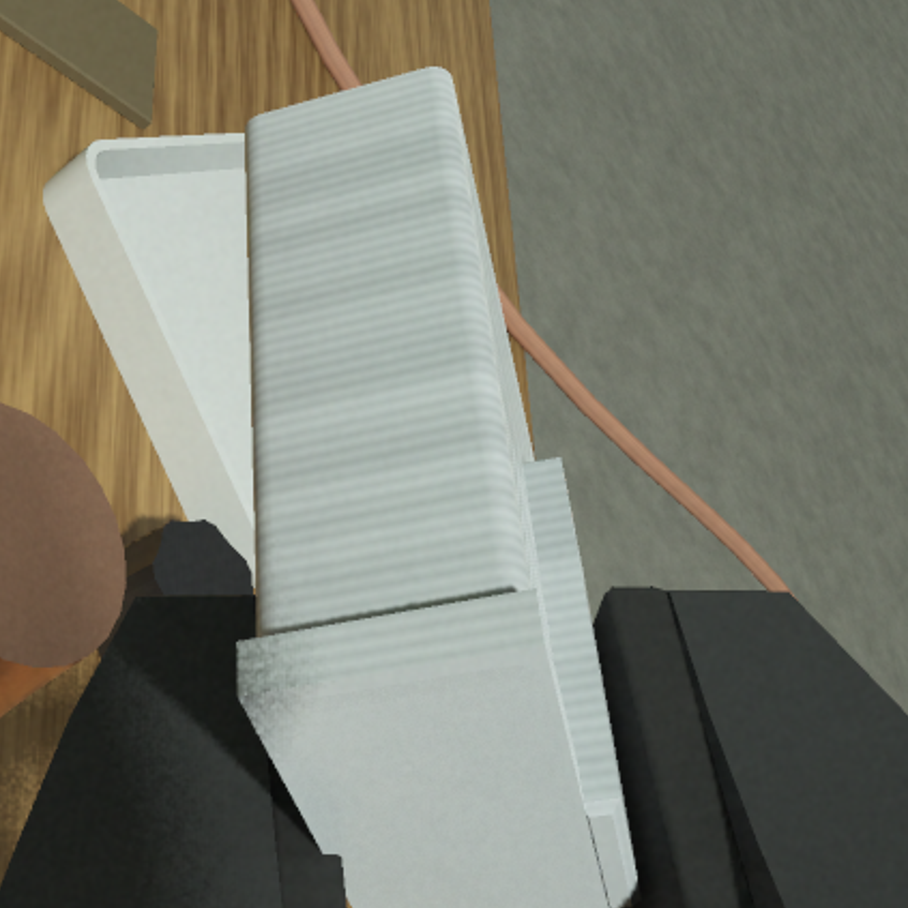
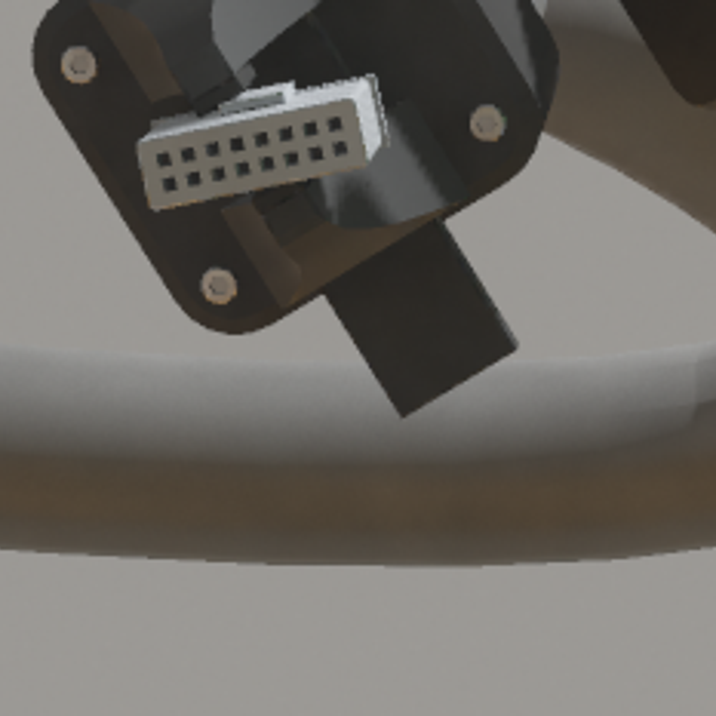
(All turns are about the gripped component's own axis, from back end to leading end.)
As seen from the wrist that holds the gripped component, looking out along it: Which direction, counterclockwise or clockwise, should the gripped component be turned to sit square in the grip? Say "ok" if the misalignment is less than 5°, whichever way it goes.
Clockwise
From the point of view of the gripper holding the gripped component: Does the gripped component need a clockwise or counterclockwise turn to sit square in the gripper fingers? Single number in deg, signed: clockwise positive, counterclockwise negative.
+19.5
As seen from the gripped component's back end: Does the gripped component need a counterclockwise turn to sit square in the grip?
No
